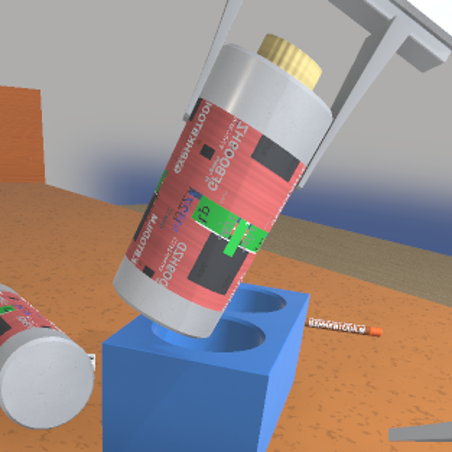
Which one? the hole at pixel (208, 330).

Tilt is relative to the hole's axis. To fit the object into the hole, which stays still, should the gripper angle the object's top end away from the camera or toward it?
Angle the top end 4 degrees toward the camera.
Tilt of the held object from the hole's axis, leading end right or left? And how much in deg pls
left, 24°
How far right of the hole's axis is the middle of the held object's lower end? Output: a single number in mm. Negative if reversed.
-28.3
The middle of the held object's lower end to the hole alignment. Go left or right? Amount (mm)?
right, 28.3 mm
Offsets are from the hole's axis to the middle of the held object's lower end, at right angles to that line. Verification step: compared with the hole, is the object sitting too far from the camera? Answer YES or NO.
NO
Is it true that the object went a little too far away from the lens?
No
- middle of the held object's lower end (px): [161, 310]
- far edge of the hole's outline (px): [208, 313]
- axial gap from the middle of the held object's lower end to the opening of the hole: 12.9 mm
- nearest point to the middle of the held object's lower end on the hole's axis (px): [210, 309]
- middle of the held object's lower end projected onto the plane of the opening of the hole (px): [160, 332]
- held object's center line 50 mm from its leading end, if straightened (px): [166, 216]
